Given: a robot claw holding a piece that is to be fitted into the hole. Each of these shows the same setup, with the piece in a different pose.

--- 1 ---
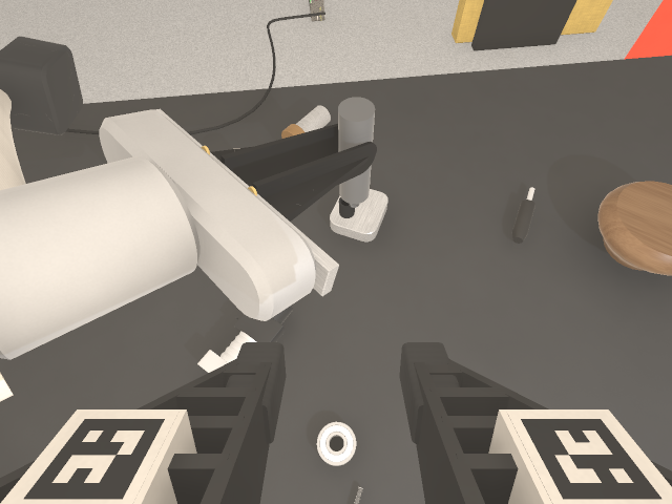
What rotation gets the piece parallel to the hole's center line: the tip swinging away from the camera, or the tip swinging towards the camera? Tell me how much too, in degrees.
0°

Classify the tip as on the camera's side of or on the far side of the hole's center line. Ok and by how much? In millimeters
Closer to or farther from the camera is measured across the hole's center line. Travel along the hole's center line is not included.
2.7 mm to the camera's side
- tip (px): [354, 203]

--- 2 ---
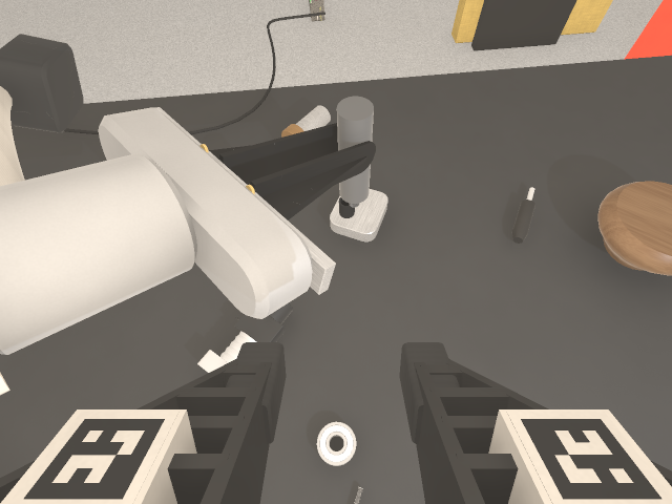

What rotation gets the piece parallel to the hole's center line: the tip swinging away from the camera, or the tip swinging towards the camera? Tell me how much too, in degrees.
0°

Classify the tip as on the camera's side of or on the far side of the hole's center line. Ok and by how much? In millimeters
2.6 mm to the camera's side
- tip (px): [354, 203]

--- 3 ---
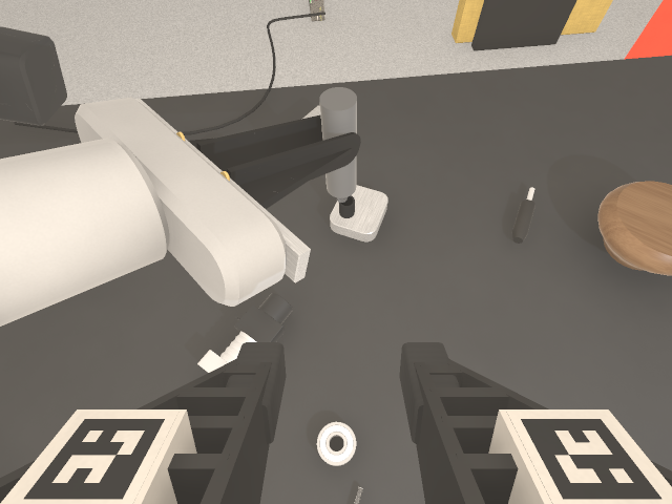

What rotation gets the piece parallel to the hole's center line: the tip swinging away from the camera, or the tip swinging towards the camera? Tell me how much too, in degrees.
1° away

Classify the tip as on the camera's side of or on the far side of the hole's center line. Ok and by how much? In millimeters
1.5 mm to the camera's side
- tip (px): [341, 198]

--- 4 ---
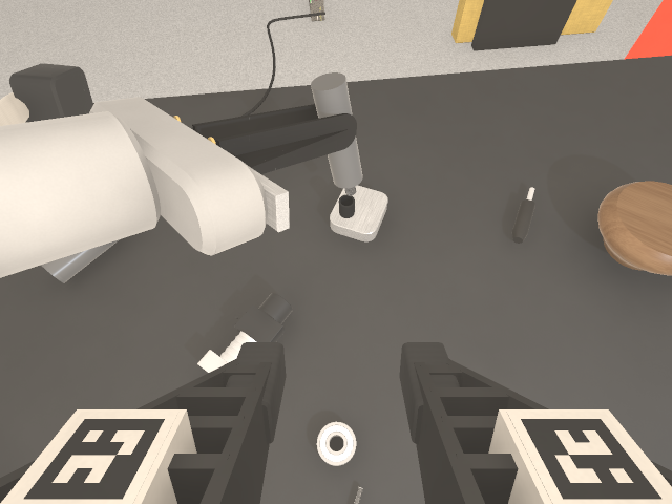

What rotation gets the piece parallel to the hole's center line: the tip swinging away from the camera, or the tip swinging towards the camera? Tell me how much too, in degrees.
9° away

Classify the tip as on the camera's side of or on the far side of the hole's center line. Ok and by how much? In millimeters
3.0 mm to the far side
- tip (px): [351, 192]

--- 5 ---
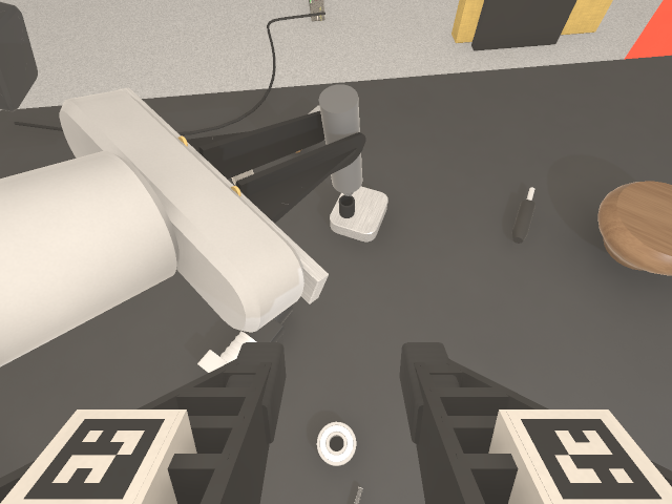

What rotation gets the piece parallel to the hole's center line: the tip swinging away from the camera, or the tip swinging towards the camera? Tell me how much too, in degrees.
5° towards

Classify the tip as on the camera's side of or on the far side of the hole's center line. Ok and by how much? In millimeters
1.1 mm to the camera's side
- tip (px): [348, 191]

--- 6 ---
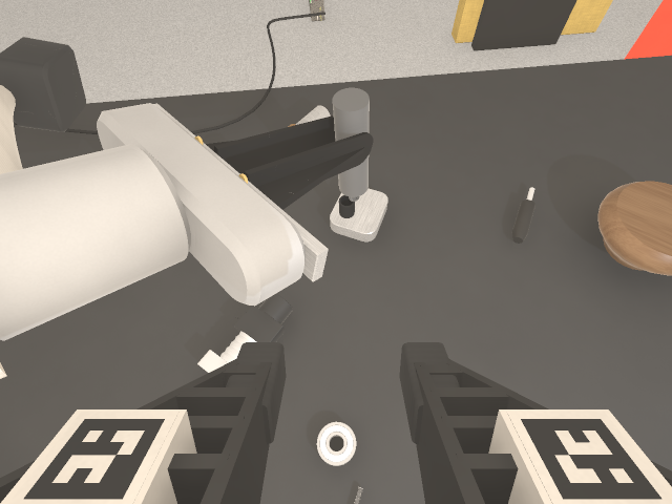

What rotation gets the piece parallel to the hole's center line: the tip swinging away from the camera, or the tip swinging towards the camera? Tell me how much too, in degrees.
1° away

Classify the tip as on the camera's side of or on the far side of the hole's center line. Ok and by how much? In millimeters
1.0 mm to the far side
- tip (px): [354, 197]

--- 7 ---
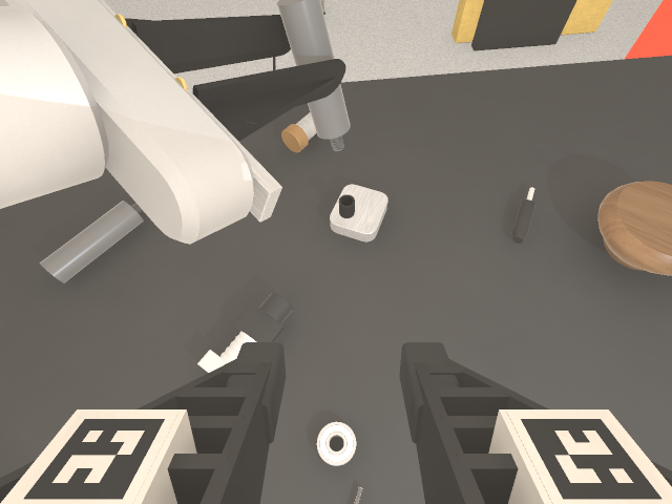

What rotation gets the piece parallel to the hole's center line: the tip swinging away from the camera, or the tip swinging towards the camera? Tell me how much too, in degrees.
12° away

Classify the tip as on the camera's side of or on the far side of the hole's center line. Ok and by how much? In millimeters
3.2 mm to the far side
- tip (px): [338, 147]

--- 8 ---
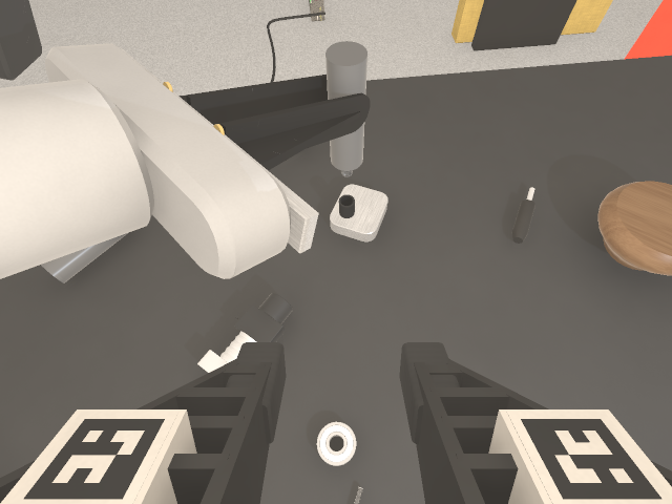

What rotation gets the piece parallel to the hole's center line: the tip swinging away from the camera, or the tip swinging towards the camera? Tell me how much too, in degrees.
0°

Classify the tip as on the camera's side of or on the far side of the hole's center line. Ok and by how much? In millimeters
0.0 mm
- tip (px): [346, 172]
